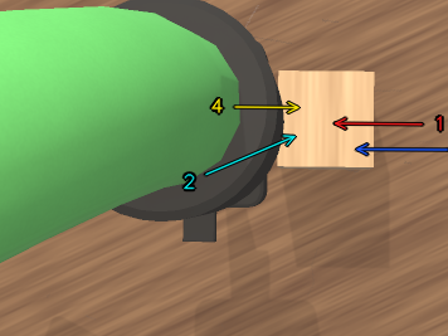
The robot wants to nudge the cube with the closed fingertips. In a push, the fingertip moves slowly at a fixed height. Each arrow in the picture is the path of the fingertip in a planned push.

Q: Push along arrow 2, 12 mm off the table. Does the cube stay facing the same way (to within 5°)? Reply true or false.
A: true
